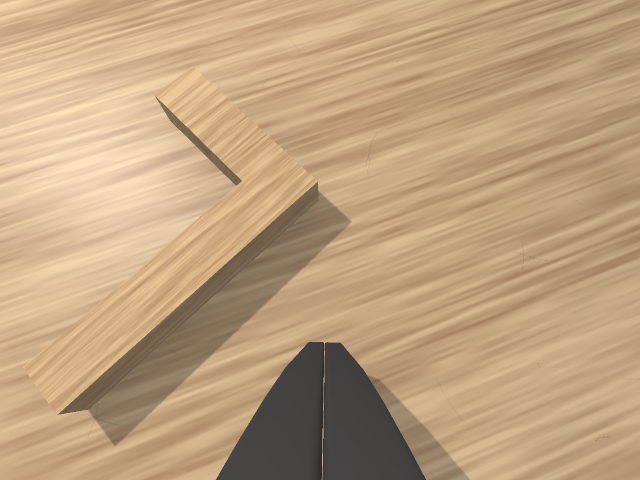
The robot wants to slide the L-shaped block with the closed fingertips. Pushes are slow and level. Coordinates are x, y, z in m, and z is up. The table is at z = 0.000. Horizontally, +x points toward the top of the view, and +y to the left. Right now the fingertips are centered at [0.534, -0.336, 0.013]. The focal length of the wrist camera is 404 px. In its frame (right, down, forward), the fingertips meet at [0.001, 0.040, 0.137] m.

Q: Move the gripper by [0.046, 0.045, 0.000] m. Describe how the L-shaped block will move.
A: It slides along with almost no turn.
